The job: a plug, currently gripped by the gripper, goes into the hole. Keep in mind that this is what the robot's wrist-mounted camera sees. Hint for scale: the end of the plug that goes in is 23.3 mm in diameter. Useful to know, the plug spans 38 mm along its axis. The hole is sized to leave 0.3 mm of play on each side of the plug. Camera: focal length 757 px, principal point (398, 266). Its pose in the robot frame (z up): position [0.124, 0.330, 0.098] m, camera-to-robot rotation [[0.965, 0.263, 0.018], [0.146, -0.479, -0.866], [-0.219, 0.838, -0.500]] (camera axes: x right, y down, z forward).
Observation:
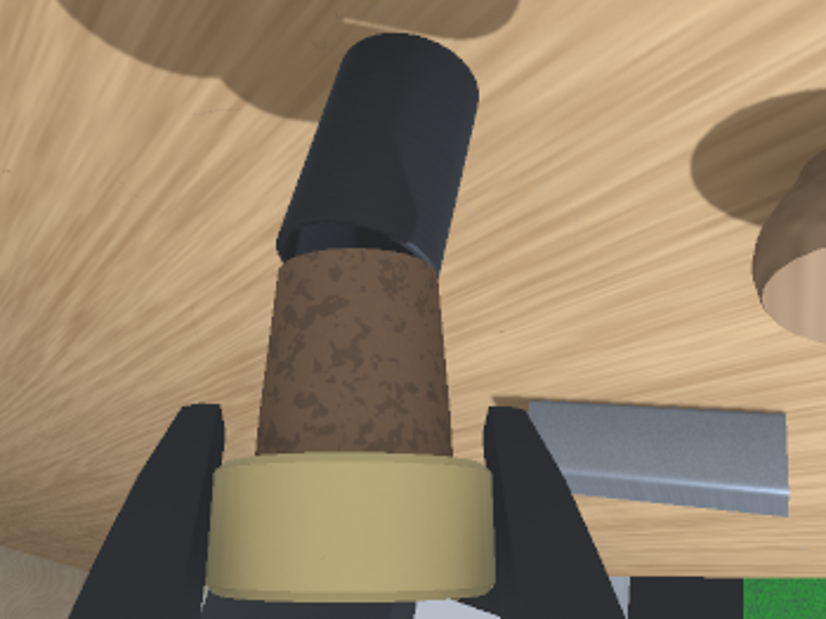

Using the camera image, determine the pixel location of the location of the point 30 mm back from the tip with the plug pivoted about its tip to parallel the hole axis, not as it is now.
(291, 505)
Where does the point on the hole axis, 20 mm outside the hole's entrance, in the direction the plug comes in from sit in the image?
(321, 383)
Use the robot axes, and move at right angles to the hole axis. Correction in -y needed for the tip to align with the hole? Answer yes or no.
Yes
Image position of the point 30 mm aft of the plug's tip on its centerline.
(353, 519)
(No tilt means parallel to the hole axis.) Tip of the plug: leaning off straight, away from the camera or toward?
Toward
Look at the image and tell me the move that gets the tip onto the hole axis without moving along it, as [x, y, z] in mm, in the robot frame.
[-1.4, -18.0, 0.0]
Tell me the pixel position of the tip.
(358, 276)
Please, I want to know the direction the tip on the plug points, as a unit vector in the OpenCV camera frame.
[0.00, -0.94, 0.33]
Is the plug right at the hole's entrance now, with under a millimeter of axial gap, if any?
No
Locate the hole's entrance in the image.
(355, 268)
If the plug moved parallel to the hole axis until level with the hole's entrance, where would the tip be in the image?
(378, 208)
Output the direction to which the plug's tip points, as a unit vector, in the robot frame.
[-0.24, 0.16, -0.96]
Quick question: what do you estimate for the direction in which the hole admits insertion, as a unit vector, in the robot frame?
[0.00, 0.00, -1.00]
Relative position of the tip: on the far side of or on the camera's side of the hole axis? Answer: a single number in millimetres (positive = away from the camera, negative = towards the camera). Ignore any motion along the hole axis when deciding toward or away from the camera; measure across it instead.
-18.0
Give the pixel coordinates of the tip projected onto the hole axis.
(337, 330)
